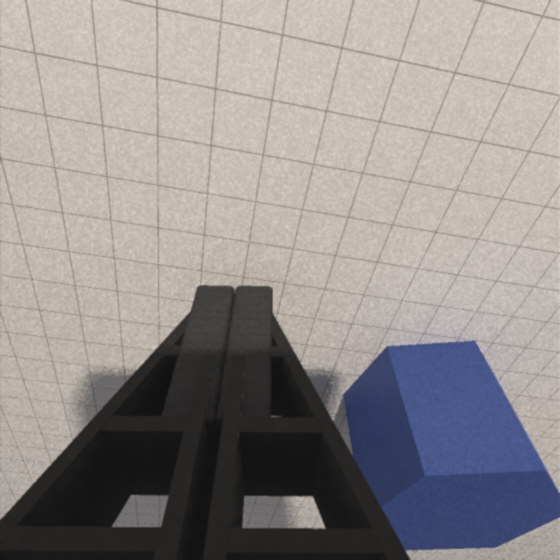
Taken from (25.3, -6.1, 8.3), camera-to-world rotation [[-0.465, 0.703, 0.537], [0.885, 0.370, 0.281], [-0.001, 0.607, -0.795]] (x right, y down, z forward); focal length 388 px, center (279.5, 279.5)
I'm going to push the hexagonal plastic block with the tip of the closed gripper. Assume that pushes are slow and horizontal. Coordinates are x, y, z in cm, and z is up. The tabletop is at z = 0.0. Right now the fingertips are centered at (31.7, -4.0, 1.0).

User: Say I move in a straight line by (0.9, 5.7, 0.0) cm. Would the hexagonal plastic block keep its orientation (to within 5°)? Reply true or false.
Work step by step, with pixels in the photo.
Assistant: The push goes from (237, 315) to (394, 398).
In the photo, it goes mostly right.
The center of mass is at (440, 444). Projected to the push's height, it's at (430, 416).
The push's line passes through the center of mass.
Pushing right, through the center of mass, slides it with almost no turn.
Answer: true
